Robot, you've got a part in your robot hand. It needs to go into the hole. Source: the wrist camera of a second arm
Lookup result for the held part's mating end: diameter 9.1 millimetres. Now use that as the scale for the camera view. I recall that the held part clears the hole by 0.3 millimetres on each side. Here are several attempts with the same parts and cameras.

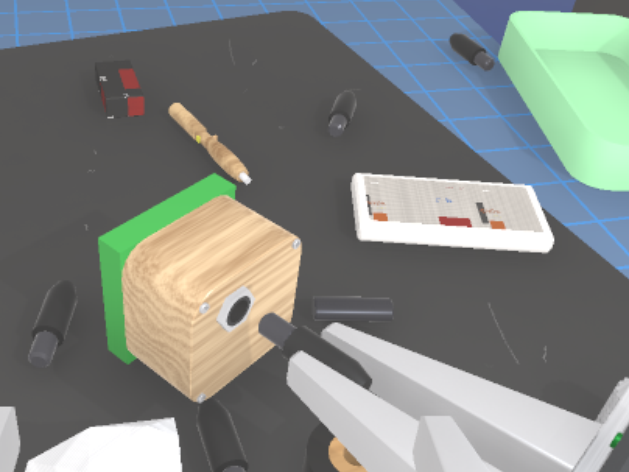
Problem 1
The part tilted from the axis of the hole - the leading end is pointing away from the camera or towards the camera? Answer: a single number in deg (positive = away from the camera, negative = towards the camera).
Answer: 0
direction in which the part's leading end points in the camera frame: [-0.74, -0.49, 0.46]

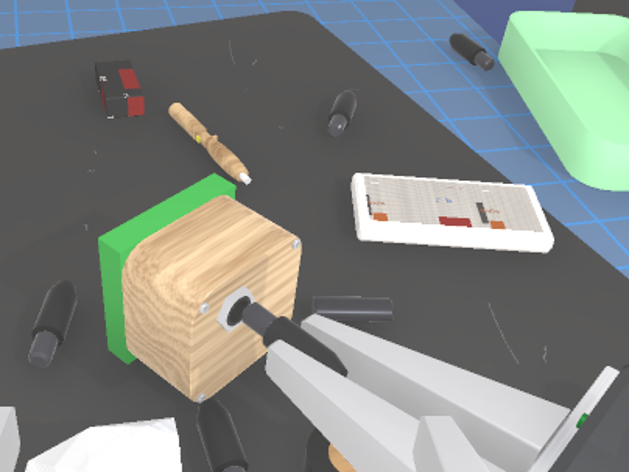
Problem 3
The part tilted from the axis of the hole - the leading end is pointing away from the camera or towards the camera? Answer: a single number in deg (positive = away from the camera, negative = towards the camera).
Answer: 3
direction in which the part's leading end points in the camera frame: [-0.70, -0.52, 0.49]

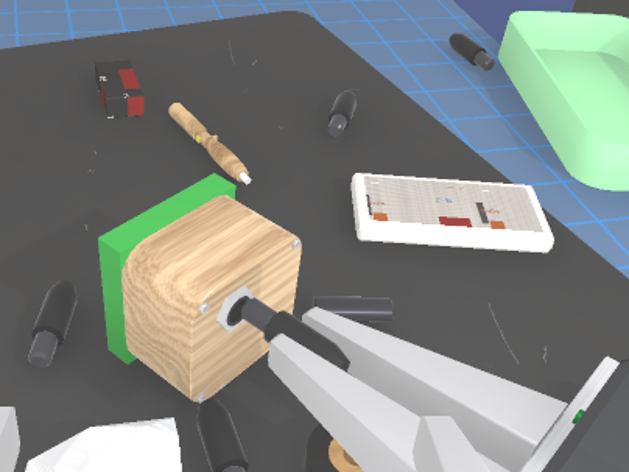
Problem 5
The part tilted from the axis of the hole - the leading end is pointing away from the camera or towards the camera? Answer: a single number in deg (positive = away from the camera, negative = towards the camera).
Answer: 0
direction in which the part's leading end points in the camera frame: [-0.75, -0.49, 0.45]

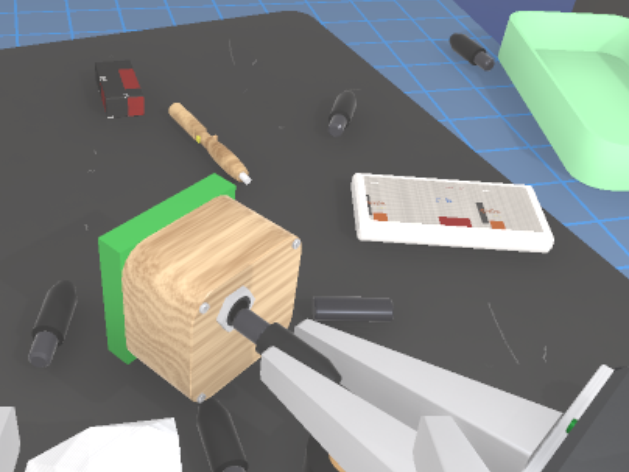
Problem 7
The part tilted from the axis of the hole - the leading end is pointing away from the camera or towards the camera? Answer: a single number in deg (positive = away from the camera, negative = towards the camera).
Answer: -2
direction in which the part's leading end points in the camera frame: [-0.74, -0.52, 0.41]

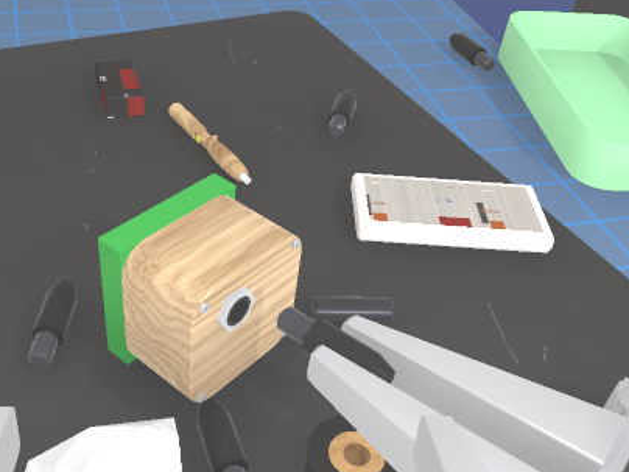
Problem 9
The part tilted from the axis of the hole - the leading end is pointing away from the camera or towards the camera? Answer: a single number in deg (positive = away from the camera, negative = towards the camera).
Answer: 1
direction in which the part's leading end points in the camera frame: [-0.75, -0.46, 0.47]

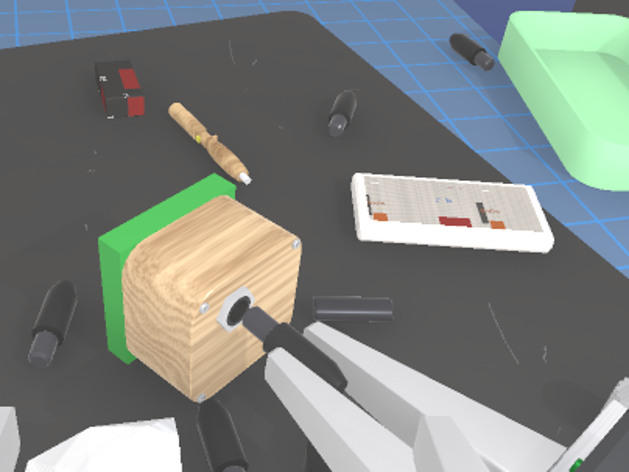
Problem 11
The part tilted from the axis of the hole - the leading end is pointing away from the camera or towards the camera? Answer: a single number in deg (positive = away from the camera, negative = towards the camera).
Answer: 0
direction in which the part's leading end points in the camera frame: [-0.69, -0.57, 0.45]
